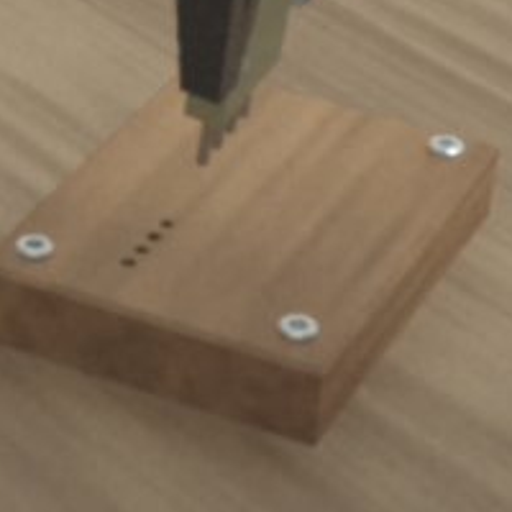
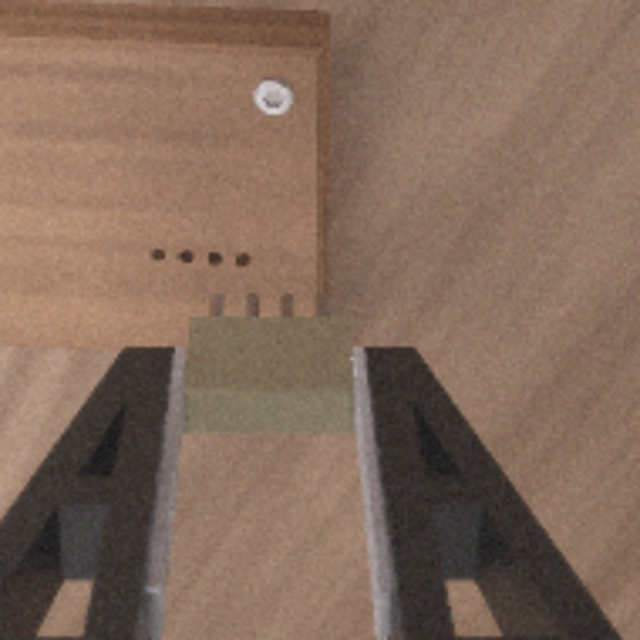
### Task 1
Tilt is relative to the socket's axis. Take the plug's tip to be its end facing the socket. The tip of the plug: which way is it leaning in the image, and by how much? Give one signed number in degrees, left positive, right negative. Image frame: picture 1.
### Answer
4°

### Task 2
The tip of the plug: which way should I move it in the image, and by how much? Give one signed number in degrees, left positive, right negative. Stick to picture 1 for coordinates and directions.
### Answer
-4°

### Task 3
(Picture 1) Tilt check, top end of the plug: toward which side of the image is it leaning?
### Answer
Right

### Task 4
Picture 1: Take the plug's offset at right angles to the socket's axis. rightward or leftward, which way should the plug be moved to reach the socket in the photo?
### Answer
leftward

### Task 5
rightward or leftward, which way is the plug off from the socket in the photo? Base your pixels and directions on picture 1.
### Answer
rightward

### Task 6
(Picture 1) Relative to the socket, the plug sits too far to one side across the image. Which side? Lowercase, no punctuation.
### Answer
right

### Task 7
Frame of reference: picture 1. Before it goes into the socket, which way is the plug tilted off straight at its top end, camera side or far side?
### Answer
Camera side

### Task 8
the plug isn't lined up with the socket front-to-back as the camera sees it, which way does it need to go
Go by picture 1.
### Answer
back, away from the camera

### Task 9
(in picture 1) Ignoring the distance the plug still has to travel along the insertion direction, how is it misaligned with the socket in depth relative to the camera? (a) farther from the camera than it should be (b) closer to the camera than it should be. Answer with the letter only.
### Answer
b

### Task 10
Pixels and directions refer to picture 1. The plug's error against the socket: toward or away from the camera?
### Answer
Toward
